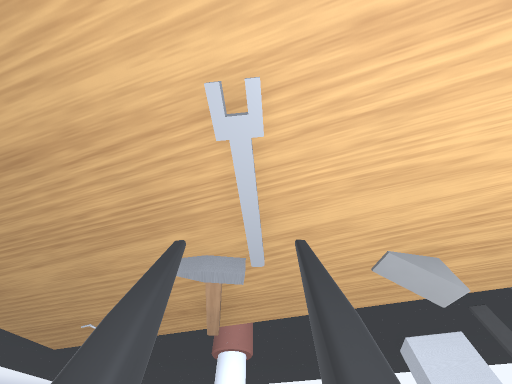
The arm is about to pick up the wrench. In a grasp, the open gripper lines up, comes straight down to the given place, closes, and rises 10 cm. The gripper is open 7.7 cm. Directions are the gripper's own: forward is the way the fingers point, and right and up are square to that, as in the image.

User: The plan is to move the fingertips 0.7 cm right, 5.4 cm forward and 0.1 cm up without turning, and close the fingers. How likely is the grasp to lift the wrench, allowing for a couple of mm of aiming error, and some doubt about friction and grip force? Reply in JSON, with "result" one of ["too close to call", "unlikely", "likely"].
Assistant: {"result": "unlikely"}

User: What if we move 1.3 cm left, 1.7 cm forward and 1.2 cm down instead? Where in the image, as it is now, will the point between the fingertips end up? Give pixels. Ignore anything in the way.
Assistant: (227, 235)

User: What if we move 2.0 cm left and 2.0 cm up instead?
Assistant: (207, 221)

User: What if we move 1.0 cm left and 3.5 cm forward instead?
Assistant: (230, 210)

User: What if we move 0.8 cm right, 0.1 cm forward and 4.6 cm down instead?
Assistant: (252, 277)
